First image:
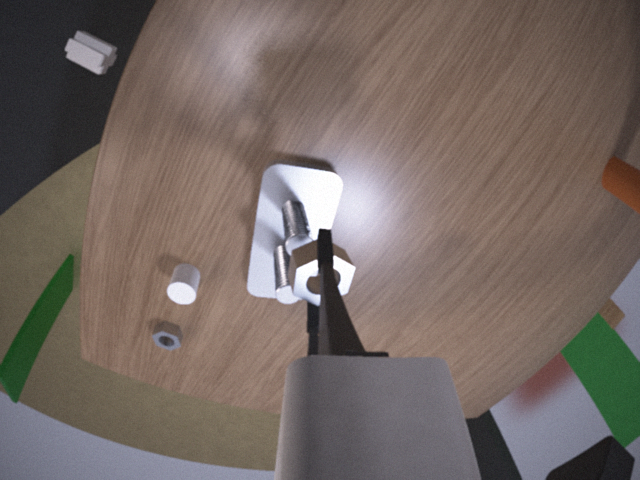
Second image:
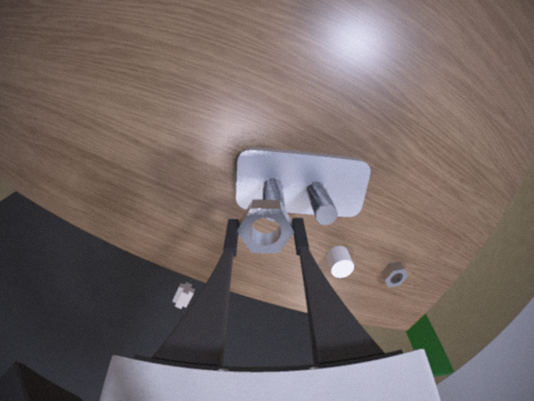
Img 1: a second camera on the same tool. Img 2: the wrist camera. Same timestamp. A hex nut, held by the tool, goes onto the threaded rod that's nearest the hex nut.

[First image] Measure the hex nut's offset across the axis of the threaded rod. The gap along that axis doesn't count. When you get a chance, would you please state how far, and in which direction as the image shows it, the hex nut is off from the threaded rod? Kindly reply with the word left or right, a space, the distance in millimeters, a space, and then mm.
right 7.7 mm
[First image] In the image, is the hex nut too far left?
No
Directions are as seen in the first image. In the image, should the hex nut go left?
Yes
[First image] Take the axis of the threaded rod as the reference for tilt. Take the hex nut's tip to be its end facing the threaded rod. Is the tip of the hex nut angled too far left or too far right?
Too far left
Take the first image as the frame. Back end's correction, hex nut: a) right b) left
b
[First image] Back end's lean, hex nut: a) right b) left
a
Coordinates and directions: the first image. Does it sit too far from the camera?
No.
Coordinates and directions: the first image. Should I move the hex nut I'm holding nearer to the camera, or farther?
I should move it farther.
